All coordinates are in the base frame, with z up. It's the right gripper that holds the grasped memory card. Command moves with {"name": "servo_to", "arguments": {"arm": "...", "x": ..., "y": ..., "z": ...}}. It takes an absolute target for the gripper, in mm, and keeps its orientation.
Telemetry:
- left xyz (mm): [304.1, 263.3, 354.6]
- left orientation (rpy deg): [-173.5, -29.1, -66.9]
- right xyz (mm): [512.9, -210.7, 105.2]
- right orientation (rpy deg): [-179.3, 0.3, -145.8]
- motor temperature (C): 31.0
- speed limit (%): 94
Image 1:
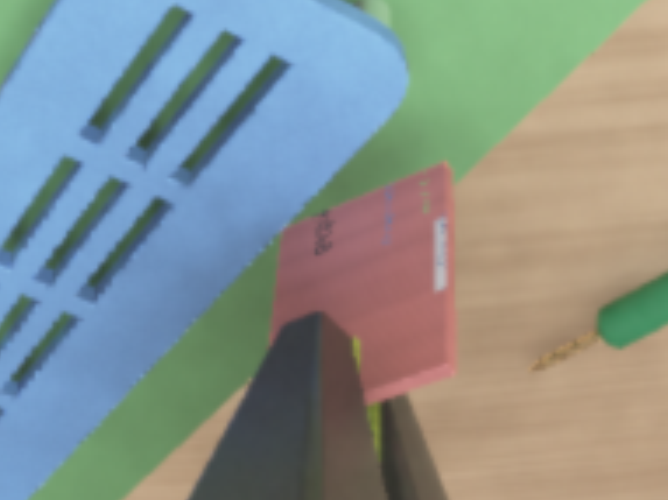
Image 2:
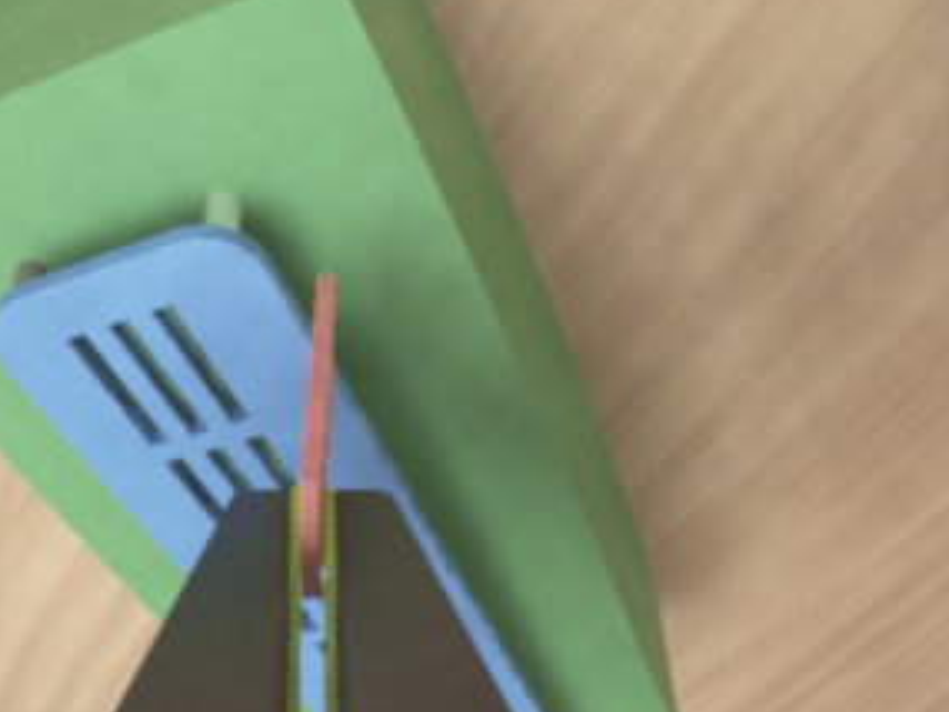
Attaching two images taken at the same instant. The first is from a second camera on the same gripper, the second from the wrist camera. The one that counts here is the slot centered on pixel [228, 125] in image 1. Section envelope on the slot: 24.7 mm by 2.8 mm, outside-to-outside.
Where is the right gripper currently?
[512.9, -210.7, 105.2]
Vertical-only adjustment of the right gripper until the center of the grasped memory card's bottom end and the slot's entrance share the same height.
{"name": "servo_to", "arguments": {"arm": "right", "x": 512.9, "y": -210.7, "z": 101.3}}
